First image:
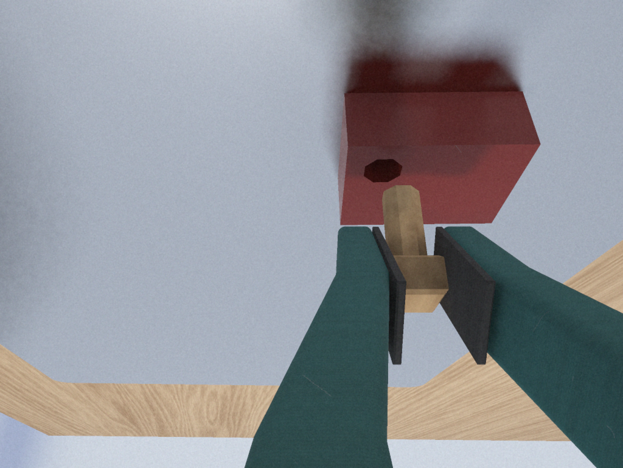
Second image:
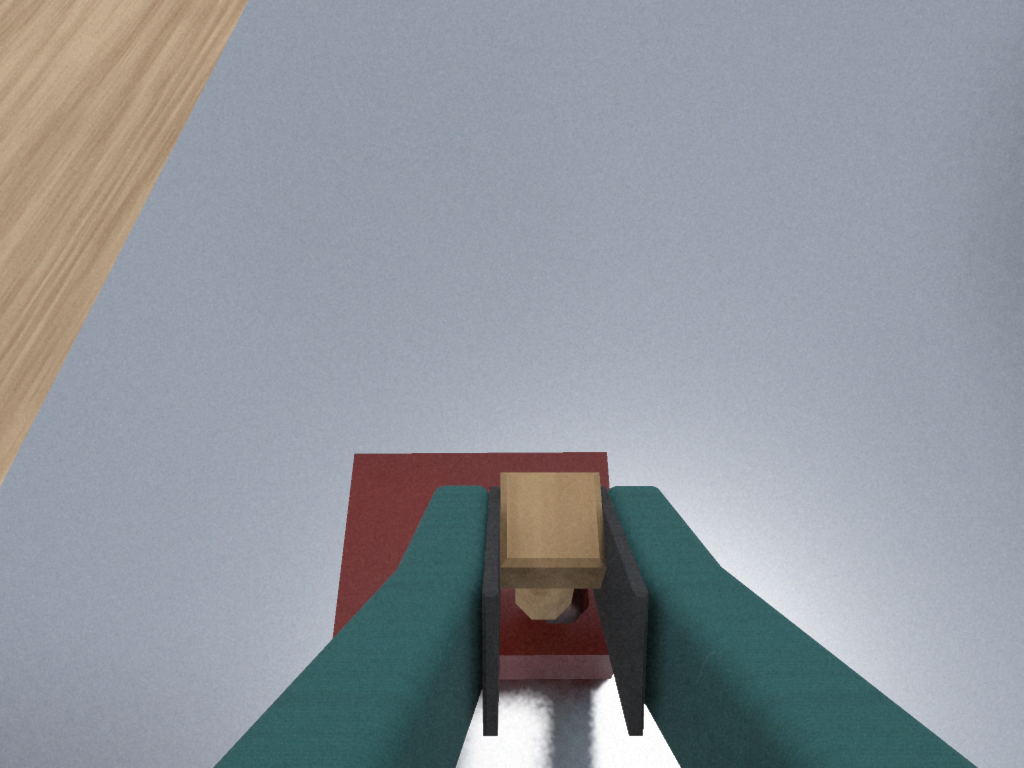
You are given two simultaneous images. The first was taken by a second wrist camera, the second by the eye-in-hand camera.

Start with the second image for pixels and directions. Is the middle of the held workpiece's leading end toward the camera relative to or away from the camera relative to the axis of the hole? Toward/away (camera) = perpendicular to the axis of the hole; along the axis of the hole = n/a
toward
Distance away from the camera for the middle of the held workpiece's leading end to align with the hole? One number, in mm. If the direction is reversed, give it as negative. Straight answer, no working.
3.4
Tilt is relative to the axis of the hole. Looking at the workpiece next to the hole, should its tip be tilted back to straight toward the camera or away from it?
Its tip should be tilted back away from the camera.
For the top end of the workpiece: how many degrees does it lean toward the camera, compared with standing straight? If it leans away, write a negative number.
-2.0°
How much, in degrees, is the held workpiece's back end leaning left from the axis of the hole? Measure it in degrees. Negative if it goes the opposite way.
-0.5
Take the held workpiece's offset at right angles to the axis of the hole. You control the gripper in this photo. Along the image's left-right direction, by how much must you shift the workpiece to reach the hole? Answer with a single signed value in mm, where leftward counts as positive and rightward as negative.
-3.1 mm
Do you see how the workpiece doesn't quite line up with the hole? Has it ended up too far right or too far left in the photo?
It's ended up too far left.
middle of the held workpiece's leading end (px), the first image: [400, 195]
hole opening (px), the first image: [382, 171]
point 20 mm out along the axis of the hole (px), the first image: [389, 228]
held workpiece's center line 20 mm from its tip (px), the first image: [407, 259]
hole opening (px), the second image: [559, 594]
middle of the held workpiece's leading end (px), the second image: [543, 592]
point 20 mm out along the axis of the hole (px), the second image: [565, 558]
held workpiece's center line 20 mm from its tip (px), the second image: [548, 548]
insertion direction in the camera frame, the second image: [0.01, 0.54, 0.84]
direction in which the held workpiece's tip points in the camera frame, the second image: [-0.01, 0.56, 0.83]
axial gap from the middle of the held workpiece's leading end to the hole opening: 10.9 mm
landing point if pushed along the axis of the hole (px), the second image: [541, 609]
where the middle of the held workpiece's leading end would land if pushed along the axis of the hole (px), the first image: [396, 164]
